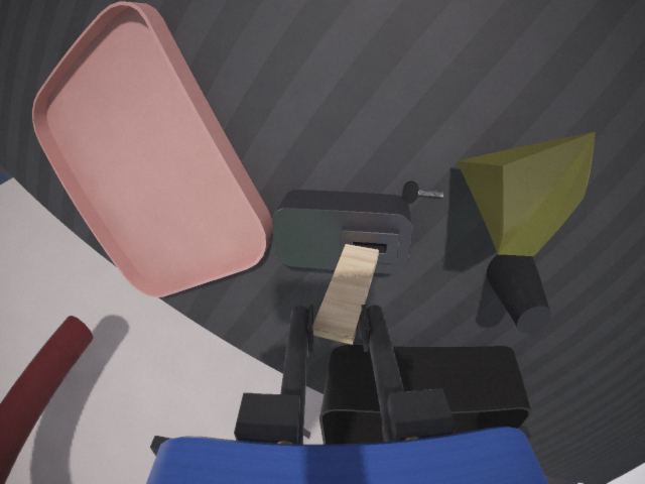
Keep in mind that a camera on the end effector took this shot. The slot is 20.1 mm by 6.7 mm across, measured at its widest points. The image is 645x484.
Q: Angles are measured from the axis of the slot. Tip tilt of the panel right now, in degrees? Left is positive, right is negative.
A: -9°
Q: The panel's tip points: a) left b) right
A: b
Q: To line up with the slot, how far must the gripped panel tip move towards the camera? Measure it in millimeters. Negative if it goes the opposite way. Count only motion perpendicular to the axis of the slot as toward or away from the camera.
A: 0.5
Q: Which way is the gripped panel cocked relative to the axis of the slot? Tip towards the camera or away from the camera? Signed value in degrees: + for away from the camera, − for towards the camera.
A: -10
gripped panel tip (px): [361, 250]
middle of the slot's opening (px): [369, 247]
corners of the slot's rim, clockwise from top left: [352, 242], [386, 244], [385, 253], [352, 251]
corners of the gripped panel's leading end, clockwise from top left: [345, 243], [378, 249], [378, 257], [345, 251]
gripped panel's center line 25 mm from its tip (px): [351, 281]
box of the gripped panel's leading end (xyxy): [345, 243, 378, 257]
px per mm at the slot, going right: 1.7
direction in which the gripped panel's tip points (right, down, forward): [0.31, -0.64, 0.71]
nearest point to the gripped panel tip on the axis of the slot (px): [369, 250]
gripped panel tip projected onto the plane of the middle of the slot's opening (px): [362, 248]
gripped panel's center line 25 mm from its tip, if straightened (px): [359, 276]
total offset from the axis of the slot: 4.3 mm
